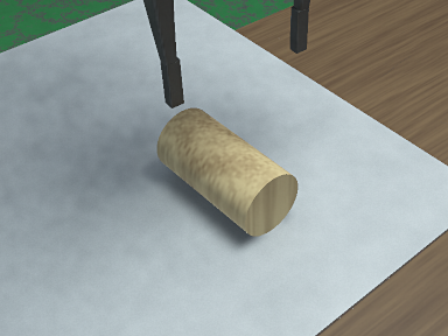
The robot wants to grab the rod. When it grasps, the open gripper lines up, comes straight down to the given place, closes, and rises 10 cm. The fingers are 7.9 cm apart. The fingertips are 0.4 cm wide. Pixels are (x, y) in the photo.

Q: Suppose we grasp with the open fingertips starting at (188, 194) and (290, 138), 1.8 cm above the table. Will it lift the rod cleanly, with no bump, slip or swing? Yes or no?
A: Yes
